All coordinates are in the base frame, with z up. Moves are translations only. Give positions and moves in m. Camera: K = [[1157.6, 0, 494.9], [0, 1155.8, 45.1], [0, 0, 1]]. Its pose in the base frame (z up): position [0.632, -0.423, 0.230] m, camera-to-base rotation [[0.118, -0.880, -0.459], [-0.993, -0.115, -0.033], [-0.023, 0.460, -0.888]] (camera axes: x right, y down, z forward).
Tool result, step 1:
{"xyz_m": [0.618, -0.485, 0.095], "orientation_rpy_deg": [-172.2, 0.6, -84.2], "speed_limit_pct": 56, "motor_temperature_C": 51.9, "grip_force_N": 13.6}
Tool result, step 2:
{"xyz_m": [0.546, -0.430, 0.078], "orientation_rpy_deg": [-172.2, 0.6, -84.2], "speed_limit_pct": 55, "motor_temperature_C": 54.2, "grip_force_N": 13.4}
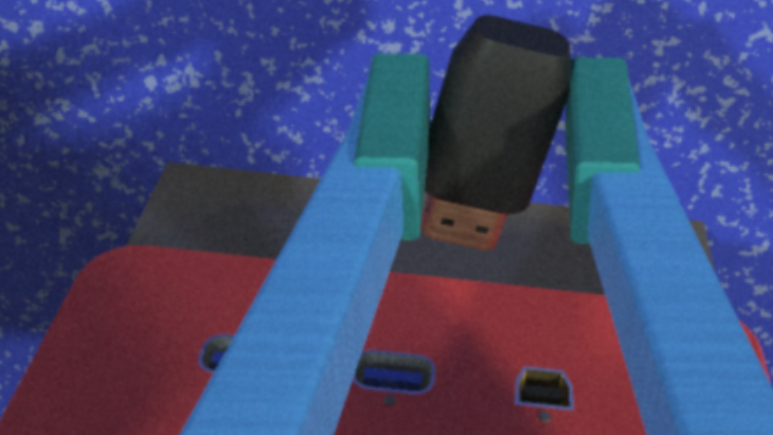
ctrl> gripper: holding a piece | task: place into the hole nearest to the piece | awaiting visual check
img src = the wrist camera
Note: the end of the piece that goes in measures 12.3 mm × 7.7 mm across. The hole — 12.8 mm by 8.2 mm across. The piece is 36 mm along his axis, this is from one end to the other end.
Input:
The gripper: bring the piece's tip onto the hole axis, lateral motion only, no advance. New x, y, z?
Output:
[0.546, -0.422, 0.077]

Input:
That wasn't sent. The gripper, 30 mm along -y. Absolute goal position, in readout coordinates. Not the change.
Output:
[0.546, -0.460, 0.078]
